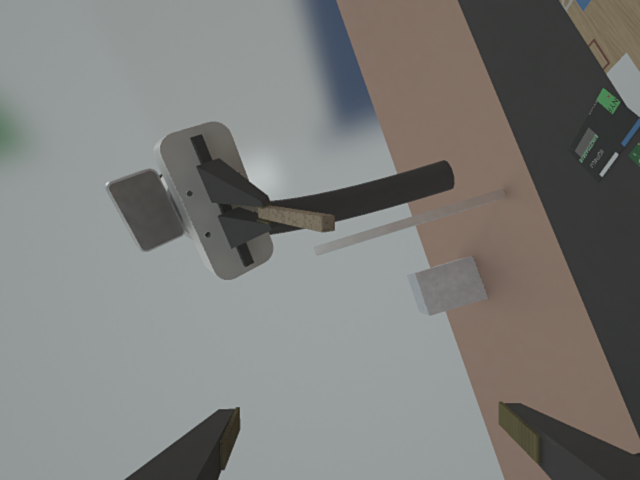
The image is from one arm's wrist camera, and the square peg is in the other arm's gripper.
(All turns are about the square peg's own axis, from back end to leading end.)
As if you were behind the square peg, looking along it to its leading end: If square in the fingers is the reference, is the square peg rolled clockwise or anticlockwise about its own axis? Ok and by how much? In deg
18 degrees anticlockwise

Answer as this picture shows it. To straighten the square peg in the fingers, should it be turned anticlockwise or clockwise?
Anticlockwise

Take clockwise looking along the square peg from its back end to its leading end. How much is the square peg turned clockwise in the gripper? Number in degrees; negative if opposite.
-18

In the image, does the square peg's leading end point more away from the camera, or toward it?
Toward

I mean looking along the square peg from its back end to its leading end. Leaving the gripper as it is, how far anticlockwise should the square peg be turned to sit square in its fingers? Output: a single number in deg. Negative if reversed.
-18
